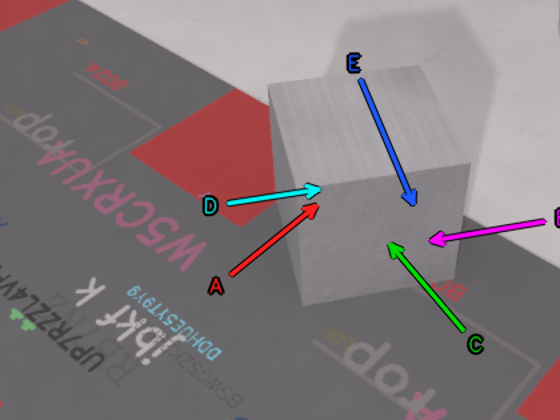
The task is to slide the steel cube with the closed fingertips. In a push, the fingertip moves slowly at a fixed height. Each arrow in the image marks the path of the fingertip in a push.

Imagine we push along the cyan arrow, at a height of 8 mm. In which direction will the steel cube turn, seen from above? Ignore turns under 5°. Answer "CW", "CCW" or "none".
CW
